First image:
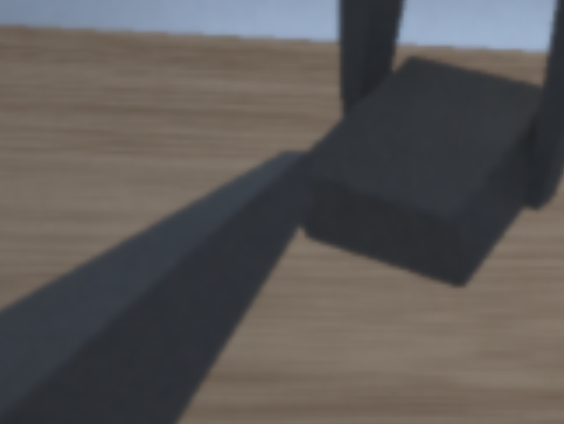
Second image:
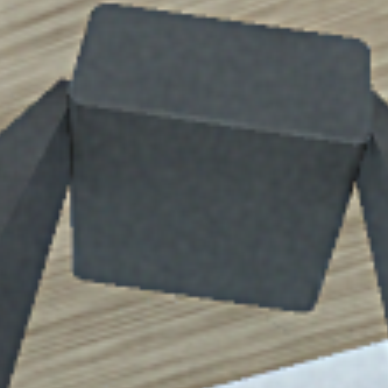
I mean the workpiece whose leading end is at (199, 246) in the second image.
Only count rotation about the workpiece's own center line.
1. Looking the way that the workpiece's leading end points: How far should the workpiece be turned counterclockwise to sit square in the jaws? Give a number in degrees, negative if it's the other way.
5

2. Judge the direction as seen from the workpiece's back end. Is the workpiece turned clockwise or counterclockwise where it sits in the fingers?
clockwise
